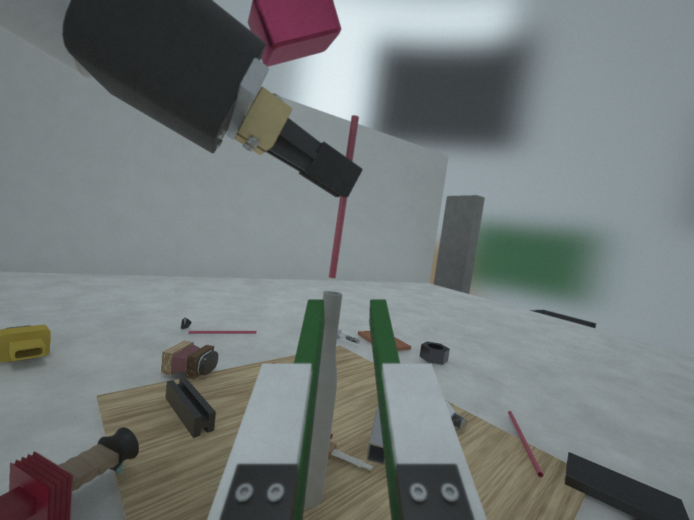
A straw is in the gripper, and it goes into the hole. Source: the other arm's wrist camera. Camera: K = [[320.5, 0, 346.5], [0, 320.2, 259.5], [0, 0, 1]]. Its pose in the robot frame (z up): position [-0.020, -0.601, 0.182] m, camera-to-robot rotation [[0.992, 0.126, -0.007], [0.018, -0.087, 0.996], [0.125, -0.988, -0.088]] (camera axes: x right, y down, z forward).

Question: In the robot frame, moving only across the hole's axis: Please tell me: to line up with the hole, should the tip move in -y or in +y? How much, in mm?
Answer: Unclear from this view: probably between 4.0 mm -y and 10.0 mm +y. I'd look again from closer, or from another side.
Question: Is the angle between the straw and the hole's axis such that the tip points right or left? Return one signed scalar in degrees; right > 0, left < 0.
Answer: -1
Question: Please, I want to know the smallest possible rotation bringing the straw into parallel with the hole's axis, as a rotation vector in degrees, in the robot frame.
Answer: [-3, -1, 0]
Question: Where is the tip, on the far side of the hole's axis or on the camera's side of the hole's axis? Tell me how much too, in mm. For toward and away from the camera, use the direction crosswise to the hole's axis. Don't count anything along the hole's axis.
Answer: Can't tell exactly from this view: somewhere between 12.0 mm to the camera's side and 2.0 mm to the far side. A closer look or another angle would help.
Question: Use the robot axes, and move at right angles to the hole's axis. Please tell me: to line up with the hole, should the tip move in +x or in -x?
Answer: +x
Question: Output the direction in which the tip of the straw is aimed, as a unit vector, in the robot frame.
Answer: [-0.02, 0.06, -1.00]
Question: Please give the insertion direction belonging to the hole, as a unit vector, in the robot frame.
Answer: [0.00, 0.00, -1.00]
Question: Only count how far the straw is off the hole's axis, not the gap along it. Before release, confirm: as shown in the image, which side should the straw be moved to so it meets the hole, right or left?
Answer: Right
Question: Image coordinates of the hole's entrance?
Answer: (333, 293)
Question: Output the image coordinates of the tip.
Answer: (332, 277)
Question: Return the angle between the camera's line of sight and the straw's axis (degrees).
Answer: 78
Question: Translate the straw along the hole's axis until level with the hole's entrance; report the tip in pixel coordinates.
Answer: (330, 293)
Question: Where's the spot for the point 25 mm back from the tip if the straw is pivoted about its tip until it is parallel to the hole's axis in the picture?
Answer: (336, 238)
